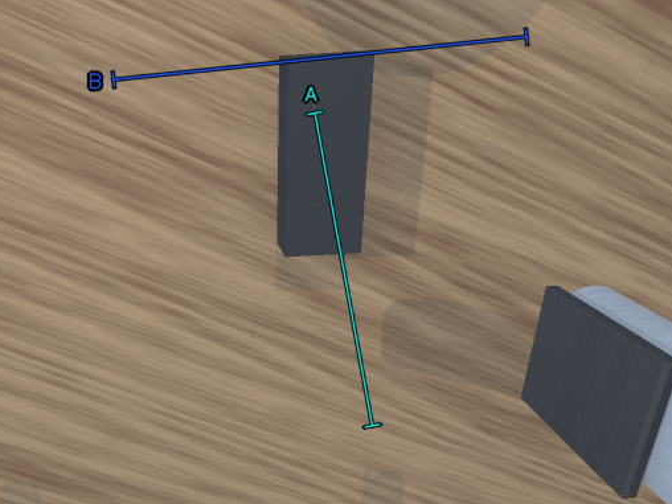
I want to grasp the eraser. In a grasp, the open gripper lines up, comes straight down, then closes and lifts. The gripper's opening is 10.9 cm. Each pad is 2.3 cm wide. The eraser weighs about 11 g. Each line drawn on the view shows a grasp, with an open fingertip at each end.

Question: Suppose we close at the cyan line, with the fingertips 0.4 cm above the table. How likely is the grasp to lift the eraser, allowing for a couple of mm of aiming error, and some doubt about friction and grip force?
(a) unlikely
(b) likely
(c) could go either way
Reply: a
